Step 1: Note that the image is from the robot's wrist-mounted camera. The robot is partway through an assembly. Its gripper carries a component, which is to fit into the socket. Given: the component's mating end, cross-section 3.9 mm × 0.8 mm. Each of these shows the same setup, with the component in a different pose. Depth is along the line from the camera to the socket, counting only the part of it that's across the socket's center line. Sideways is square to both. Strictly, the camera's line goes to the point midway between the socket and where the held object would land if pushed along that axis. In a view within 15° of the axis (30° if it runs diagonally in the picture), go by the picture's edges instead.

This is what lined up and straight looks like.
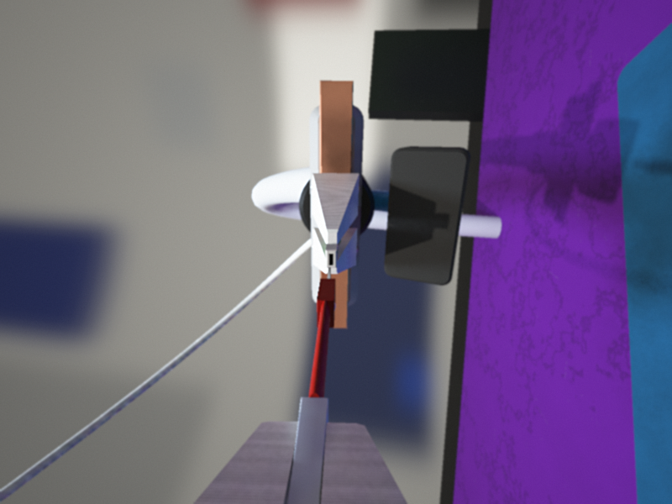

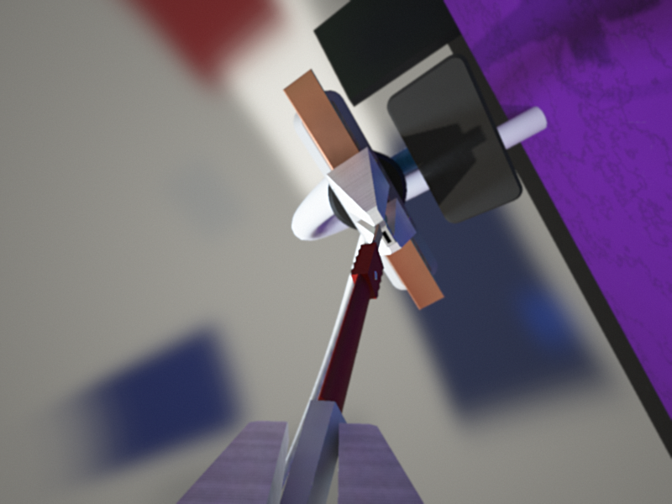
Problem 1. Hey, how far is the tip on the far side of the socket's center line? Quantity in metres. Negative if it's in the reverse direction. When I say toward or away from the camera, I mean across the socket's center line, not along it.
-0.0068
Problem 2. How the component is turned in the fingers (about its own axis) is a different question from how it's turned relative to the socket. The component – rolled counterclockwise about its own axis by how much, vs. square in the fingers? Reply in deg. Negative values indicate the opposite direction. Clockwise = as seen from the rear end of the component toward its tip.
19
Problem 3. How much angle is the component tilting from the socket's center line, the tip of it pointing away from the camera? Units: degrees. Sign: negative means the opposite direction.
-9
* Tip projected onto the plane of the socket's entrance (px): (376, 220)

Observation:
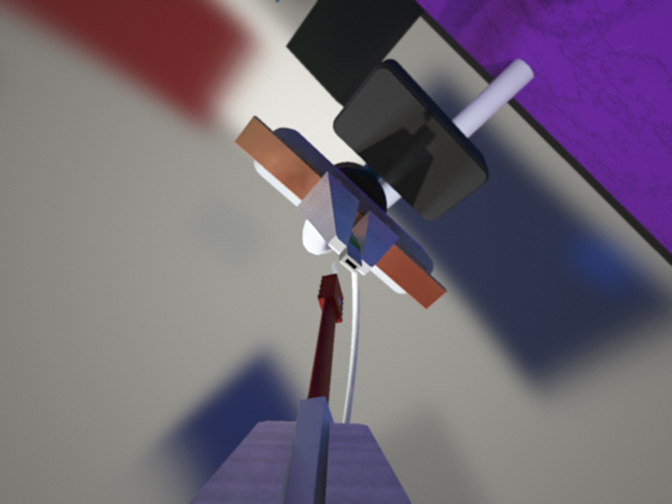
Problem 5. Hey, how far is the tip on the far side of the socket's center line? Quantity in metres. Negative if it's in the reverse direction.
-0.0008
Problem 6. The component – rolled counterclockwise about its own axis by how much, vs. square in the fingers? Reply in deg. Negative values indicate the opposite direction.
14
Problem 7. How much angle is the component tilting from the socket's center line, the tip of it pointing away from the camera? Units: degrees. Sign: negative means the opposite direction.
-2
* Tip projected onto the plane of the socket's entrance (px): (335, 261)

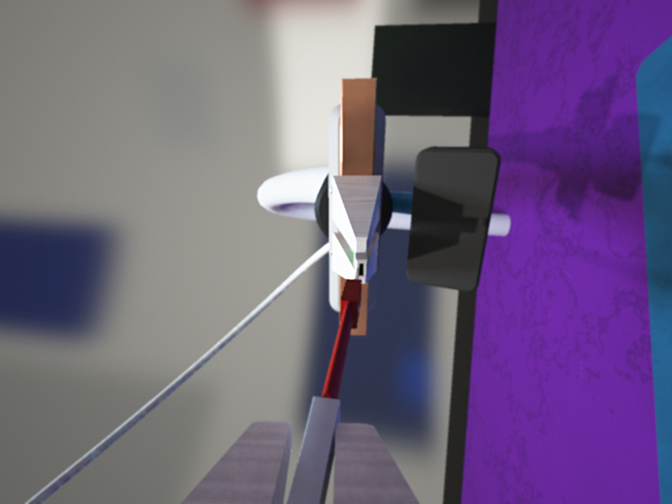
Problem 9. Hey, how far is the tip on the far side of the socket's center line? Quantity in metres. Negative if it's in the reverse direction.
-0.0014
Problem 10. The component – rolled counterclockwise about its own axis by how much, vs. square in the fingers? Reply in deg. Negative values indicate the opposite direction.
0
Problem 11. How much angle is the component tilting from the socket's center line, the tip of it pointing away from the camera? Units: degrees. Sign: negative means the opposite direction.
1
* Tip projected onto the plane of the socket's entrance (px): (357, 266)

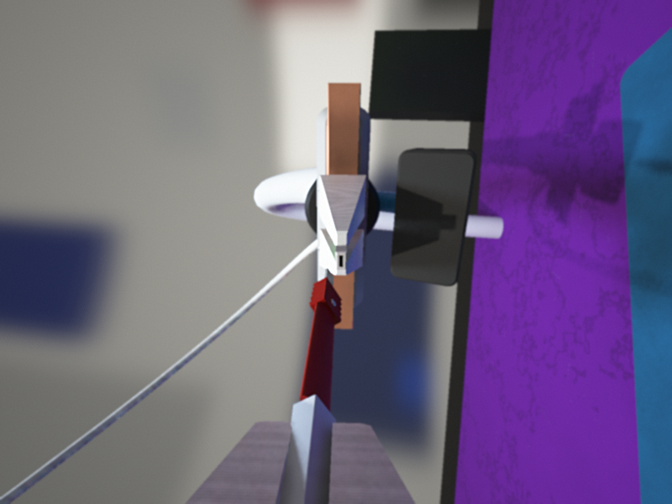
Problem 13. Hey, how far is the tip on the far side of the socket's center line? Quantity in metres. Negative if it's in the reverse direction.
-0.0007
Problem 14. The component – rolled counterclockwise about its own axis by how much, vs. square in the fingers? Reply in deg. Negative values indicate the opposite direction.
32
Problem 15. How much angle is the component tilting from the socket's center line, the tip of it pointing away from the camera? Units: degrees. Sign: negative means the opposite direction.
0
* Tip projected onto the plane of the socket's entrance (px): (331, 258)
